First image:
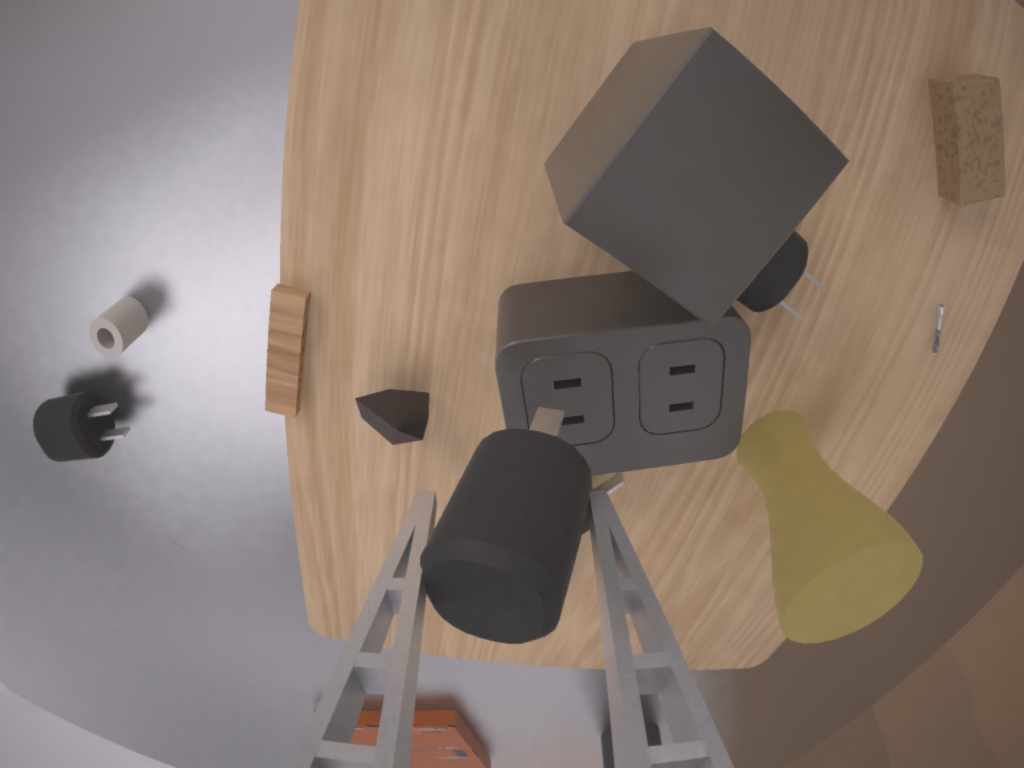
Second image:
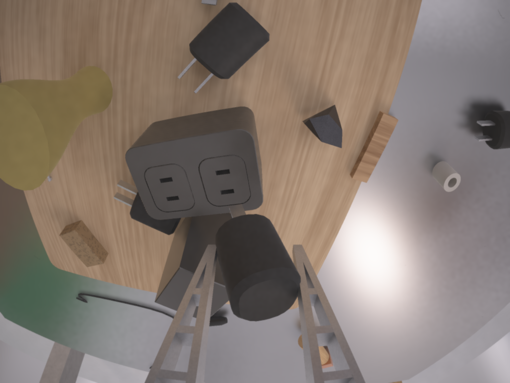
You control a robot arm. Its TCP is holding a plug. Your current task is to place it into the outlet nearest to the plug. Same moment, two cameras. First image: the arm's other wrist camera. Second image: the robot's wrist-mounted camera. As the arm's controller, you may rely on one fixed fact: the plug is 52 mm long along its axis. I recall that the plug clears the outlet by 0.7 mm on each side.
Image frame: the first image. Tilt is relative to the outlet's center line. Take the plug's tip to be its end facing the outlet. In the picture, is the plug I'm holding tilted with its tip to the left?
No
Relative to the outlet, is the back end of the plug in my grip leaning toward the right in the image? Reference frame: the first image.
No
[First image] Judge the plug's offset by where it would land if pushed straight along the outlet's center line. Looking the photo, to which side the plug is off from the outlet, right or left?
Left
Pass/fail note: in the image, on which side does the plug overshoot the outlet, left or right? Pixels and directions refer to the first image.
Left
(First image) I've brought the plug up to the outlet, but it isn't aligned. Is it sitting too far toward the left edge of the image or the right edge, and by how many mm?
The left edge, 5.8 mm
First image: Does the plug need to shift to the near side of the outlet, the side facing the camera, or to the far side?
far
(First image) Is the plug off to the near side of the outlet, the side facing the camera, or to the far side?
near
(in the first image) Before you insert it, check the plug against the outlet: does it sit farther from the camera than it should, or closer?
Closer
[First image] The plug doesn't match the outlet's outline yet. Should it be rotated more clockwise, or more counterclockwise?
It should be rotated more counterclockwise.
